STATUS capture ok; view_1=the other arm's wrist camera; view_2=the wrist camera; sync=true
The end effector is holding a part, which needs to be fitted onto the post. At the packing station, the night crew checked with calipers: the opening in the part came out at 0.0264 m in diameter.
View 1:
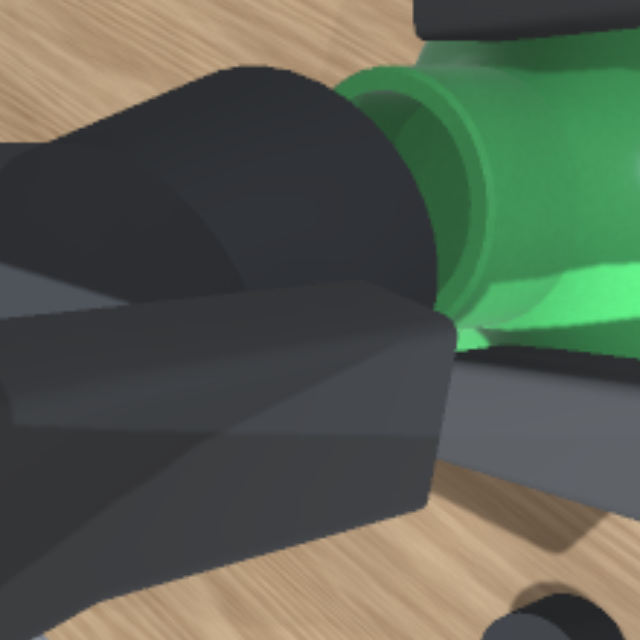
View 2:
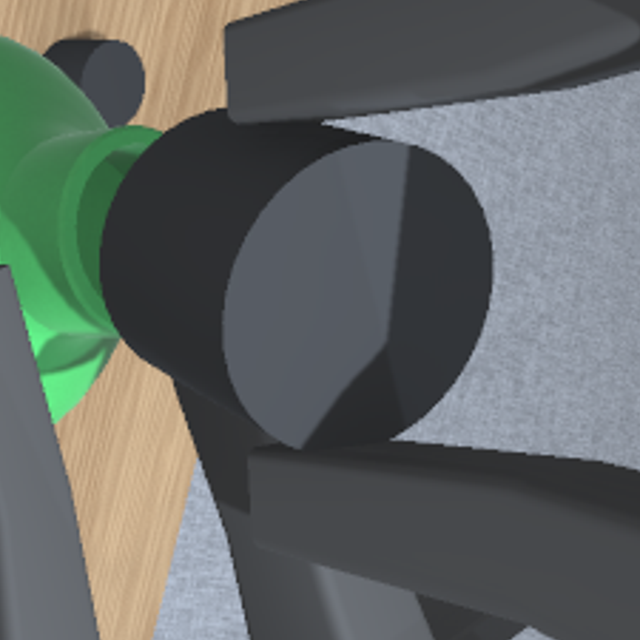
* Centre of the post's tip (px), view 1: (381, 201)
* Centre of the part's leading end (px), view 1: (279, 234)
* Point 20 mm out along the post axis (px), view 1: (213, 212)
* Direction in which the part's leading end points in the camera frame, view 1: [0.70, -0.30, 0.65]
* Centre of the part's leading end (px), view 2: (222, 244)
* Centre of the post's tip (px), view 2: (143, 231)
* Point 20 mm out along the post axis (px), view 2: (275, 223)
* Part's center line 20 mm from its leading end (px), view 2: (340, 292)
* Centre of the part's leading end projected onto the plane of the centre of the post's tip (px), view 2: (133, 248)
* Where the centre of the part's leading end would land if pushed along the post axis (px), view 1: (394, 225)
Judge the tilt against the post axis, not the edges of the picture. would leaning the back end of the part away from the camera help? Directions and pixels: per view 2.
yes
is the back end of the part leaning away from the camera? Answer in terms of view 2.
no
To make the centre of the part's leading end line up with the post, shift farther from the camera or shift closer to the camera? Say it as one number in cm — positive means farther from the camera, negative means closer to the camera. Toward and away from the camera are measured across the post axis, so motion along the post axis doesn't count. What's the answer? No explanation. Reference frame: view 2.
0.17
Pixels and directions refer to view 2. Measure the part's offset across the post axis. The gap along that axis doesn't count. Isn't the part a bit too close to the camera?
Yes
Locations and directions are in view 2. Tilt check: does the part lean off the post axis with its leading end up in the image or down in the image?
Up
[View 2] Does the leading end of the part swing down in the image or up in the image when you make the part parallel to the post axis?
Down
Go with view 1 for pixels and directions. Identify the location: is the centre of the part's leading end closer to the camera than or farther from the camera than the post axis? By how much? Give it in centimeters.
Closer, 0.13 cm
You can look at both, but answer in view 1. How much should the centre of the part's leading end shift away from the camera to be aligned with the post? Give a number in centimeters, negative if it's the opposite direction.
0.13
